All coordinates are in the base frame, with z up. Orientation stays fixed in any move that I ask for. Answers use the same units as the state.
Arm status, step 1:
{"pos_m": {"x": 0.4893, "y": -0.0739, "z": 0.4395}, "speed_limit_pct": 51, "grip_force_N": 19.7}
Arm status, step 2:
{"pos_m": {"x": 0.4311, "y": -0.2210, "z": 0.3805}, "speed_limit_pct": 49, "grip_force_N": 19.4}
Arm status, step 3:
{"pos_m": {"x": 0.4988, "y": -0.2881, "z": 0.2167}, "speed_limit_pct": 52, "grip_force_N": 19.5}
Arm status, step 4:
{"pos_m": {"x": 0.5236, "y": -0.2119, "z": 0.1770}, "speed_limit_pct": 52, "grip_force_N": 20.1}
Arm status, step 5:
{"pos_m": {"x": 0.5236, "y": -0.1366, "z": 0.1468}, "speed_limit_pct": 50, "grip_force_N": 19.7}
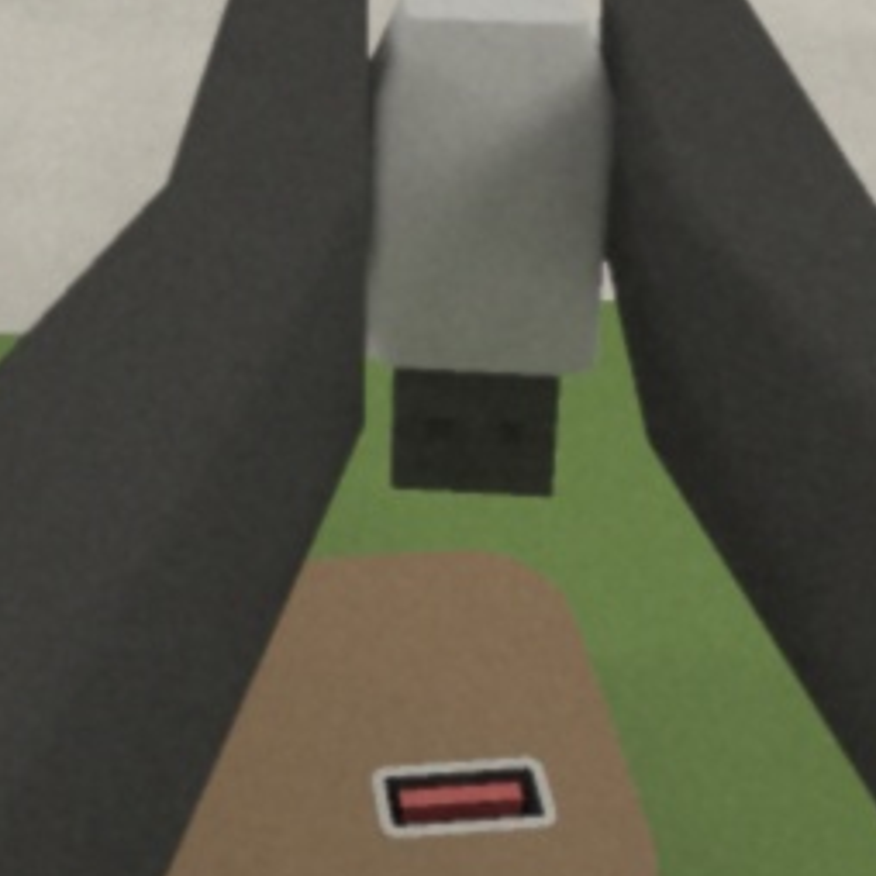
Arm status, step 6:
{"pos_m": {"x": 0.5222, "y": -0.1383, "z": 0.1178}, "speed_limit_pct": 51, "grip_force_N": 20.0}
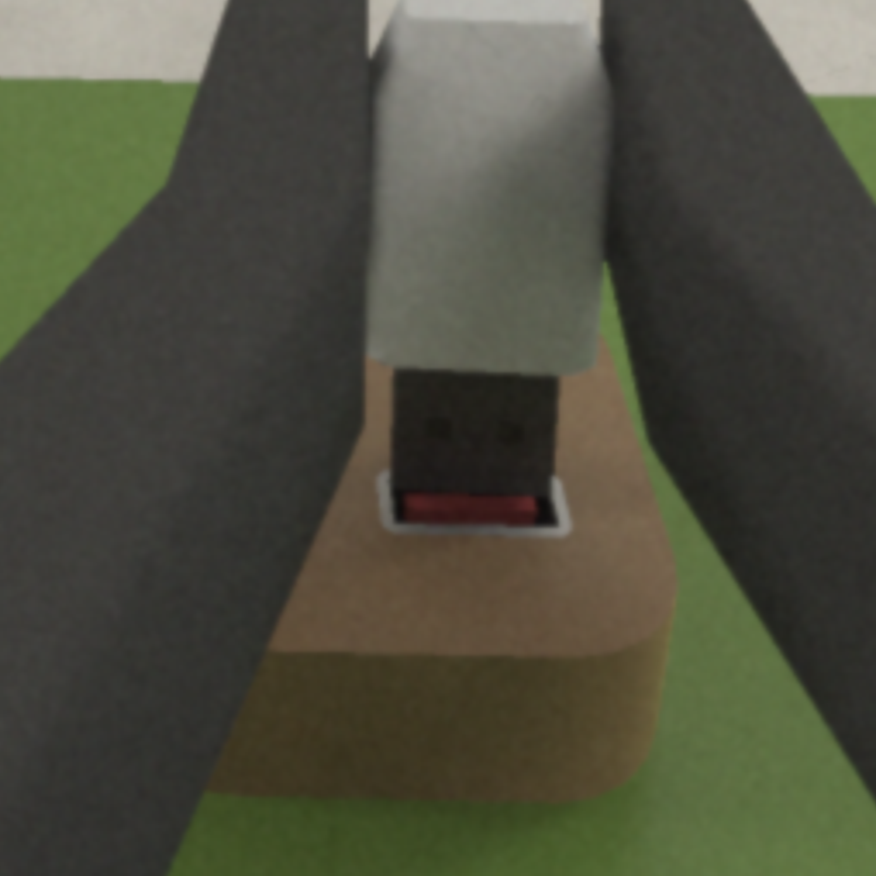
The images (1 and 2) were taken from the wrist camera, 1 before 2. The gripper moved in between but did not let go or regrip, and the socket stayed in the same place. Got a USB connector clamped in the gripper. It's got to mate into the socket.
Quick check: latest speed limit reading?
51%
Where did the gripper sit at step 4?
{"x": 0.5236, "y": -0.2119, "z": 0.1770}
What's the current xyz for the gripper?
{"x": 0.5222, "y": -0.1383, "z": 0.1178}
